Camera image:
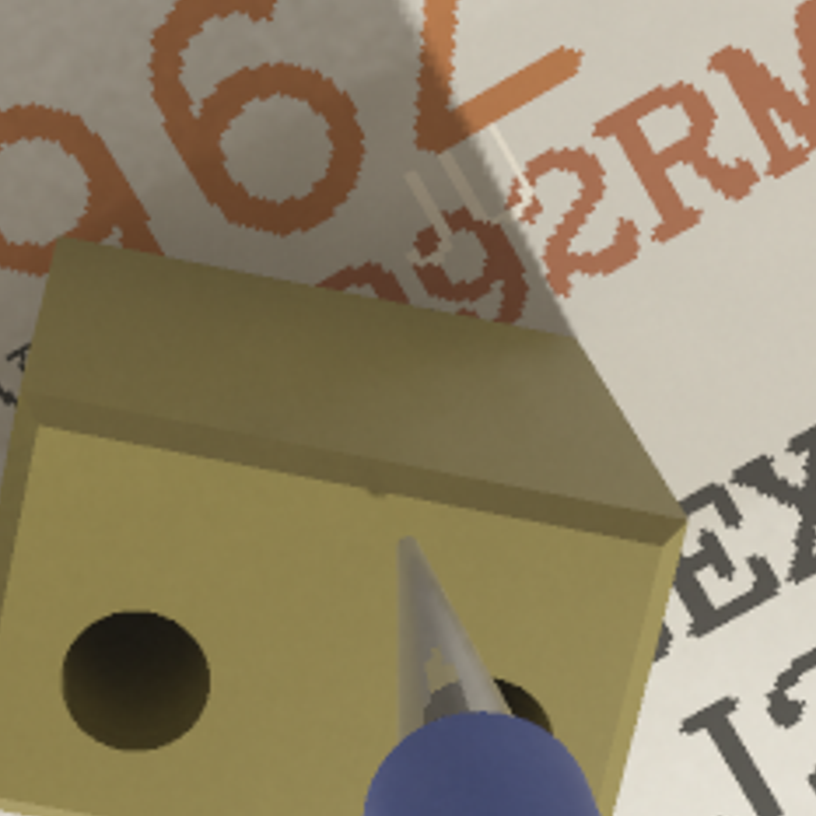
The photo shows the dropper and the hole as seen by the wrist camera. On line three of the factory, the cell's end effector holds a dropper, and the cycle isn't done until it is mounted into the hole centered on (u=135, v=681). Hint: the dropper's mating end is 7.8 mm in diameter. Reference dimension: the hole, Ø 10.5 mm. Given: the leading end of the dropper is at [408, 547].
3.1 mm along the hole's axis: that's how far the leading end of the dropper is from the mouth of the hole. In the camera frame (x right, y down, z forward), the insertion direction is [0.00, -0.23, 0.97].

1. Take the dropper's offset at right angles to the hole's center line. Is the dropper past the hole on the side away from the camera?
No
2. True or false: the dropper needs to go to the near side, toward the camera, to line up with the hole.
False
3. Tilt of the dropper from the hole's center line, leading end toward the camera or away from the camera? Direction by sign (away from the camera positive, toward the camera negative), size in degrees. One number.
3
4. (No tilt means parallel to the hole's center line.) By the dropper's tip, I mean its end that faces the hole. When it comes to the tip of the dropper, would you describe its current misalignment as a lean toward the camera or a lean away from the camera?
Away
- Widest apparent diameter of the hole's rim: 150 px
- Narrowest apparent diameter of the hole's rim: 140 px
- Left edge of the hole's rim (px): [61, 687]
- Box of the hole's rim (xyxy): [60, 610, 210, 751]
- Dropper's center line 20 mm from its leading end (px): [430, 635]
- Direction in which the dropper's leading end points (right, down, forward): [0.01, -0.18, 0.98]
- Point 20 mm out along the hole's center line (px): [129, 797]
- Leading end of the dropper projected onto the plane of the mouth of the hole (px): [404, 533]
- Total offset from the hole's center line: 21 mm
